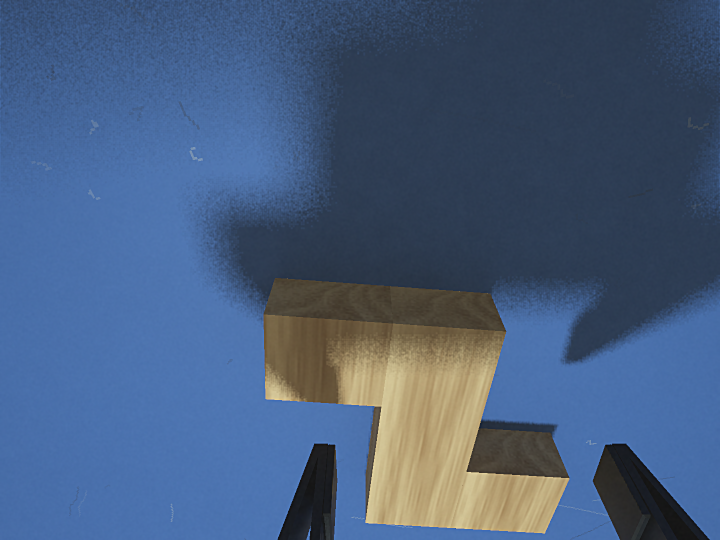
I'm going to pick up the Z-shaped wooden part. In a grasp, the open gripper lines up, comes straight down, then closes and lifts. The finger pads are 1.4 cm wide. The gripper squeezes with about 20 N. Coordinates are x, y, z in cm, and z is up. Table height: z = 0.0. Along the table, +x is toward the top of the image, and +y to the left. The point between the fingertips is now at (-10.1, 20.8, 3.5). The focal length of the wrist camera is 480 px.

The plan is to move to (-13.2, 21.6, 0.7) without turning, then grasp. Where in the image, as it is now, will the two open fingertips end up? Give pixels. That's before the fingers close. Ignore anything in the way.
(320, 453) and (516, 453)

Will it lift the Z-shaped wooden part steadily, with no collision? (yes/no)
no

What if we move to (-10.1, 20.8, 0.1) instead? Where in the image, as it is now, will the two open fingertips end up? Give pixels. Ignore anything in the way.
(342, 370) and (551, 369)

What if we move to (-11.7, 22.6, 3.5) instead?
(274, 499) and (517, 500)

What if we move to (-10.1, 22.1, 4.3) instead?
(281, 486) and (555, 486)

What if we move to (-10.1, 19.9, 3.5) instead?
(374, 462) and (636, 462)
